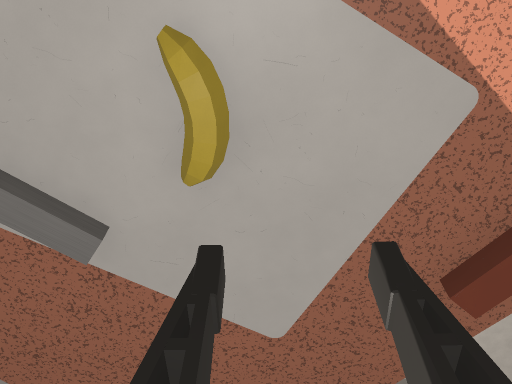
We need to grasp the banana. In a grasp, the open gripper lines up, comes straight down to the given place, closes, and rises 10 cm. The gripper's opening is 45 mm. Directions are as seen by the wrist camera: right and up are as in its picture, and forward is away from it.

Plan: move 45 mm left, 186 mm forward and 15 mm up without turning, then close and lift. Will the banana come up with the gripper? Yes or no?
No
